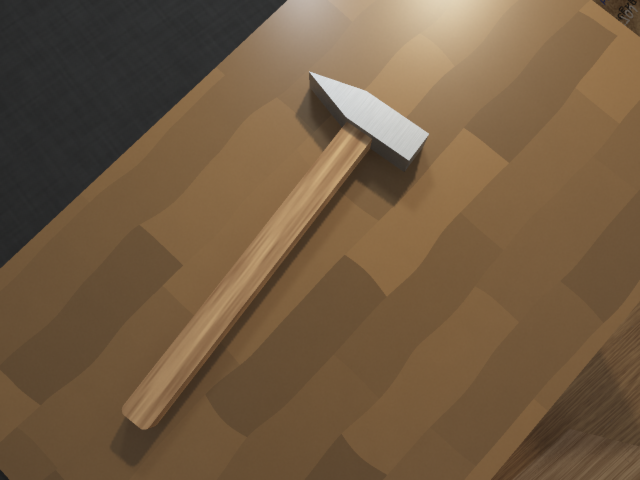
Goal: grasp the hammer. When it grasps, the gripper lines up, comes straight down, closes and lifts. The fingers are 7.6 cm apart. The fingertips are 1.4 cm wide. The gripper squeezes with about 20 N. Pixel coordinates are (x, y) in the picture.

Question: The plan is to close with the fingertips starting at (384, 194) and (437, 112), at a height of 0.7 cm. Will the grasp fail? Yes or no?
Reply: No
